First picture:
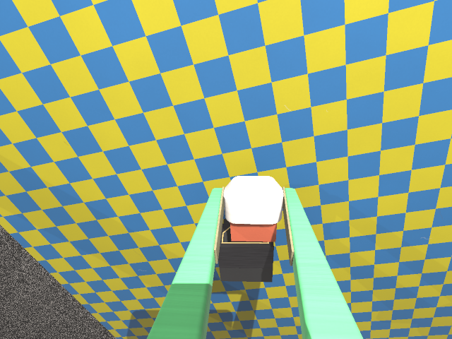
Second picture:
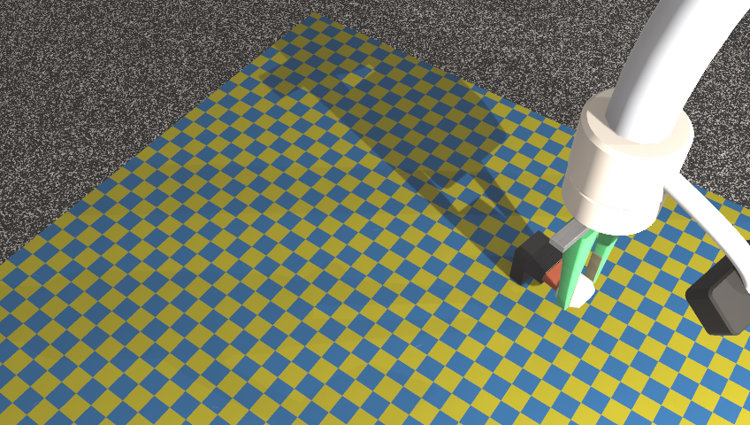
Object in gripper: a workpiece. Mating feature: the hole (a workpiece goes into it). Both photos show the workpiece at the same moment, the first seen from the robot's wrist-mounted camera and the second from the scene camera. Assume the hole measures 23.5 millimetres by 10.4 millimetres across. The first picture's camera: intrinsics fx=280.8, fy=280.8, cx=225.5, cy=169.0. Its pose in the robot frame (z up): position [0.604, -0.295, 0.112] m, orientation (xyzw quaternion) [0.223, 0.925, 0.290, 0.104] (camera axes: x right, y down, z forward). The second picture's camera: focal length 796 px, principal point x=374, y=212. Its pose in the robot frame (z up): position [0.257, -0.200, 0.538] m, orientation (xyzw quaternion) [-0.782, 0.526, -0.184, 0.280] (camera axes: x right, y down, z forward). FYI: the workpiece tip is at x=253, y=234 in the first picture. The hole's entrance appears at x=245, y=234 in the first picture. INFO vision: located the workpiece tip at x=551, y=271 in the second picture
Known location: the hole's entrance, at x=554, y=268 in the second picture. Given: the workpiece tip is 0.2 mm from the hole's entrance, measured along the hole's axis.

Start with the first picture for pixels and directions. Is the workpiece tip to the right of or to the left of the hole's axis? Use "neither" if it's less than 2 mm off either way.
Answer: Right
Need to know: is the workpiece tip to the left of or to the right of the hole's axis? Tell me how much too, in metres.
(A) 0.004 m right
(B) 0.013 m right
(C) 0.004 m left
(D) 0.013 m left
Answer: A
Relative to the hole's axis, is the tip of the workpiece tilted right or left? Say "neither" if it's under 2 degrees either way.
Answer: neither
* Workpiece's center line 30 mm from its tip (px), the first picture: x=253, y=191
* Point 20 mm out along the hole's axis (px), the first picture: x=244, y=207
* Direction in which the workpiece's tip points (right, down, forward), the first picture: [0.06, 0.82, 0.57]
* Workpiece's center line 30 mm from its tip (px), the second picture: x=581, y=294
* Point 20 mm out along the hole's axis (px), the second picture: x=574, y=283
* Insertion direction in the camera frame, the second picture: [-0.68, -0.56, 0.47]
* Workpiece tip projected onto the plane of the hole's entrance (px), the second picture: x=551, y=271
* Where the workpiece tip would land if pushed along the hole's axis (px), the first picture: x=253, y=234
